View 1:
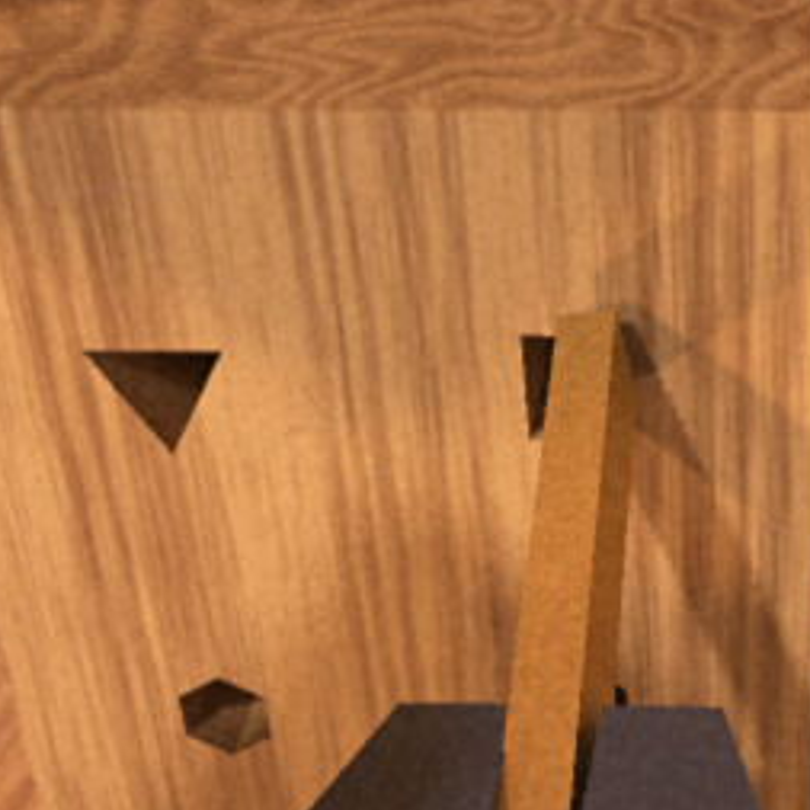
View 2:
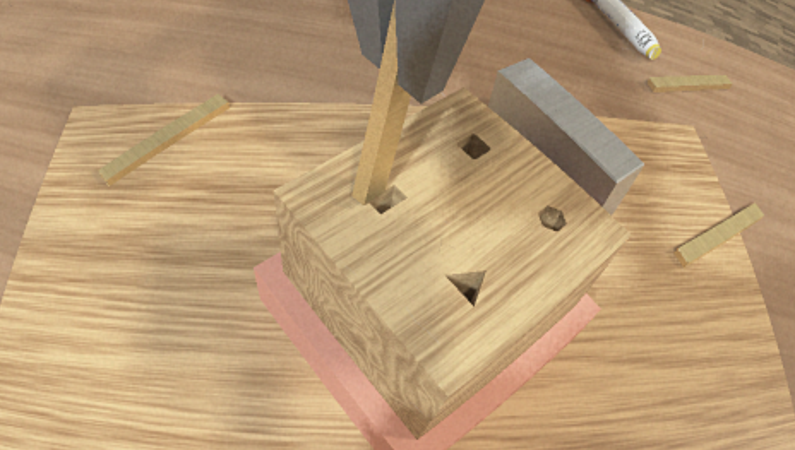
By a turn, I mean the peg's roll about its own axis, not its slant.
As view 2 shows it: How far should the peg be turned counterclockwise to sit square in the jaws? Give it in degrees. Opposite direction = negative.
-9
